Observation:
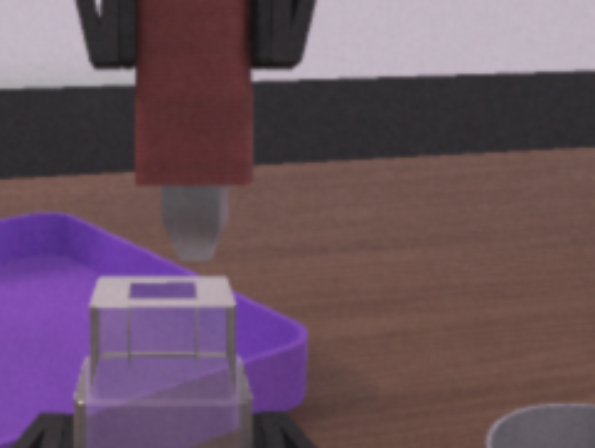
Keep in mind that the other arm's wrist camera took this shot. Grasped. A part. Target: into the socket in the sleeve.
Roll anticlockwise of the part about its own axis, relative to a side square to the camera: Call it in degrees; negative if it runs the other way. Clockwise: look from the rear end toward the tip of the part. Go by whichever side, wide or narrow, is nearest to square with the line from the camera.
-8

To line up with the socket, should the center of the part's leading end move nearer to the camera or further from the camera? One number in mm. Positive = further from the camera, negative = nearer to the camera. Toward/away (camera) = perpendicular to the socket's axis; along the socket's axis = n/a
0.3

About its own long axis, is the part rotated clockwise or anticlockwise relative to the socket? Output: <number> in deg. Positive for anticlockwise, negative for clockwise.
-10

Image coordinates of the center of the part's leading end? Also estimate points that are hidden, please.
(196, 258)

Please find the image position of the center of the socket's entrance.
(162, 290)

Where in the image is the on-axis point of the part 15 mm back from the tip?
(195, 109)

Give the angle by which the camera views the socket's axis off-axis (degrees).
79 degrees

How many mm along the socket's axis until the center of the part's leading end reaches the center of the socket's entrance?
3.3 mm

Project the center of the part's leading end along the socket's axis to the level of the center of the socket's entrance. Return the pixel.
(196, 291)
